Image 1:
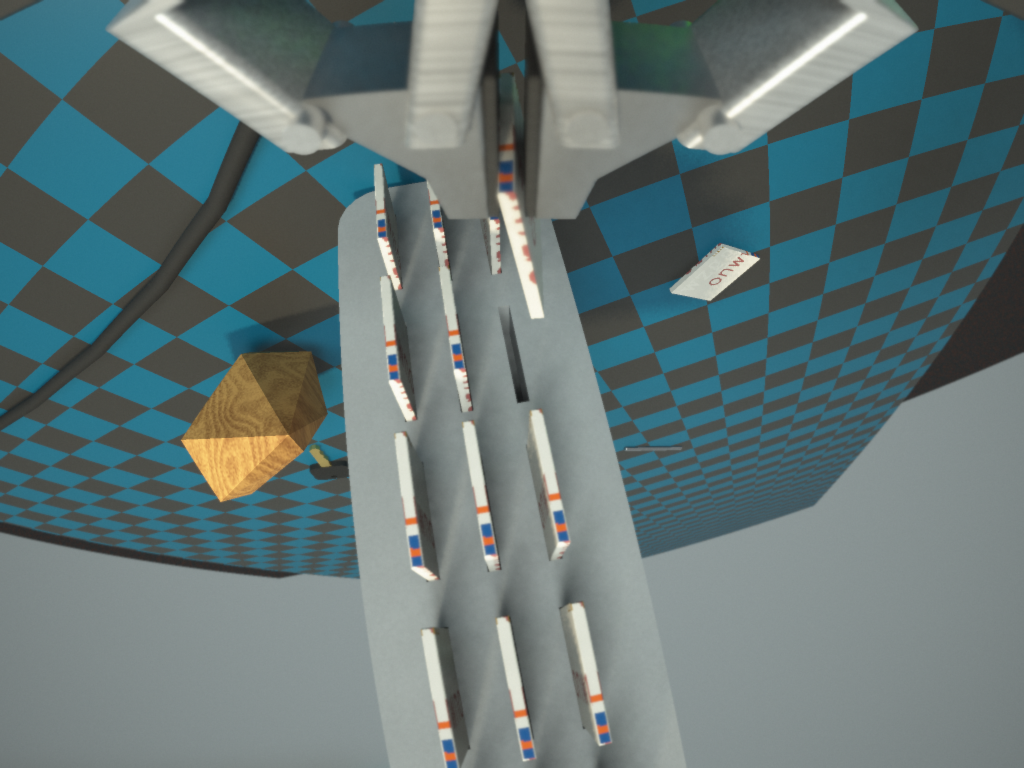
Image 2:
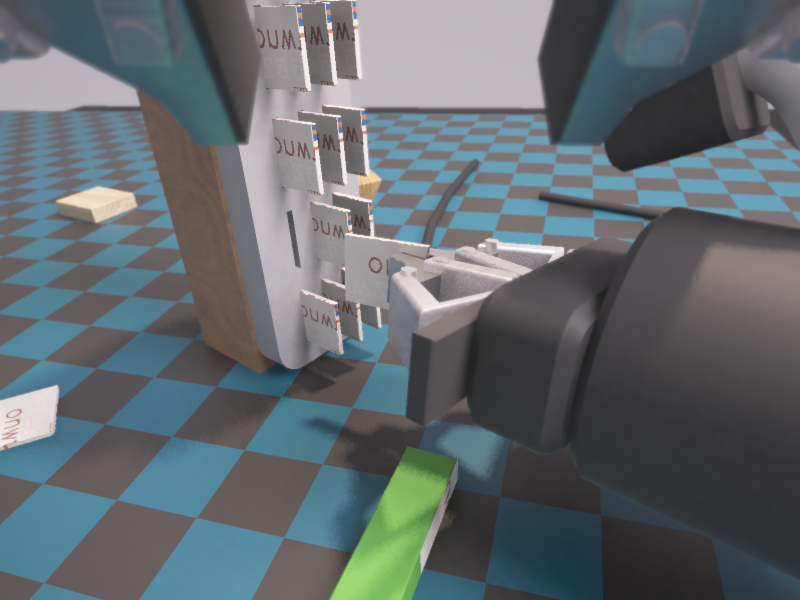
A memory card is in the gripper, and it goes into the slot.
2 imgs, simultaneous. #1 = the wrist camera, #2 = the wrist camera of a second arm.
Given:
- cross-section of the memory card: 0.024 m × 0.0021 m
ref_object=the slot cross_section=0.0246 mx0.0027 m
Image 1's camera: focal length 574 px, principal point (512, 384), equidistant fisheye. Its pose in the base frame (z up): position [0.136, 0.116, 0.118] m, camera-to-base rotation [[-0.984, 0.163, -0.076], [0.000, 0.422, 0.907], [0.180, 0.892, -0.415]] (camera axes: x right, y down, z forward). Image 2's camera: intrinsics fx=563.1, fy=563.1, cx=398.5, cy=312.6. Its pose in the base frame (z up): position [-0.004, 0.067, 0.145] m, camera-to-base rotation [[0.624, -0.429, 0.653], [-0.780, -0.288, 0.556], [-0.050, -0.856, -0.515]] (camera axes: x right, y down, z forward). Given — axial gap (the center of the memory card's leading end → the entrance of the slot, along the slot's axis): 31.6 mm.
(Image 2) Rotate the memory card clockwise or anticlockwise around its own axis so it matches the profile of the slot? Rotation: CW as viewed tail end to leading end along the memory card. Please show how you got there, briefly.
Across its leading end, its midline runs from (345, 233) to (346, 299)
Matched to the slot, that would run from (341, 235) to (350, 297)
So it's rolled about 10° clockwise
Final answer: anticlockwise
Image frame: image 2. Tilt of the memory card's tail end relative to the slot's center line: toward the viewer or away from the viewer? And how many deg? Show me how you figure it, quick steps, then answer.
If it were straight, the memory card would be seen about 50° from end-on
It's seen about 57° from end-on
Its tail end leans 57 - 50 = 7° away from the viewer, so its leading end points toward the viewer
Final answer: away, 7°
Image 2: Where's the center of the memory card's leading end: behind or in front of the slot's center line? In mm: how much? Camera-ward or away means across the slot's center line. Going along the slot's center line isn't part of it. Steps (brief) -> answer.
Image 2: leading end at (346, 267), slot at (294, 241)
Image 1: leading end at (536, 258), slot at (512, 351)
Let g be the gap along the axis, d the offset away from image 2's camera, and s the offset downward in image 2
s ≈ 3.2 mm
In image 2 it looks 19.8 mm out along the axis: 0.69 g + 0.72 d - 0.01 s = 19.8
In image 1 it looks 4.0 mm across the axis (right is positive): -0.91 d + 0.4 s = 4.0
Solving: g = 31.9 mm, d = -3.0 mm
Final answer: in front, 3.0 mm
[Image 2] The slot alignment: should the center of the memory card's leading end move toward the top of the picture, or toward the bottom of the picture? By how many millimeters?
up, 3.2 mm
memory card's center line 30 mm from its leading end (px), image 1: (508, 136)
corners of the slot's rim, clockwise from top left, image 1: (497, 306), (509, 305), (529, 401), (517, 403)
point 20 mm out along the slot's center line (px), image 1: (513, 302)
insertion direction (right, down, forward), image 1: [0.00, 0.42, 0.91]
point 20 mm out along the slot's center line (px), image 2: (330, 252)
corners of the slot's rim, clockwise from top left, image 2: (286, 212), (291, 209), (301, 268), (296, 270)
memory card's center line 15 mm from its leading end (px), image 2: (382, 274)
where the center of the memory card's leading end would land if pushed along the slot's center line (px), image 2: (286, 247)
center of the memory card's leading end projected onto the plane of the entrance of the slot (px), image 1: (530, 345)
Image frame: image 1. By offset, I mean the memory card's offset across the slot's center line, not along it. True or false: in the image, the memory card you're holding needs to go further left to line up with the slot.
True
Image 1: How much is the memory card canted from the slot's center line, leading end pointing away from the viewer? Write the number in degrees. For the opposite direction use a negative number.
+4
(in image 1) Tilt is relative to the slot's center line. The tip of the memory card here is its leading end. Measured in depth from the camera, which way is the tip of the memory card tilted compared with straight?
Away from the camera
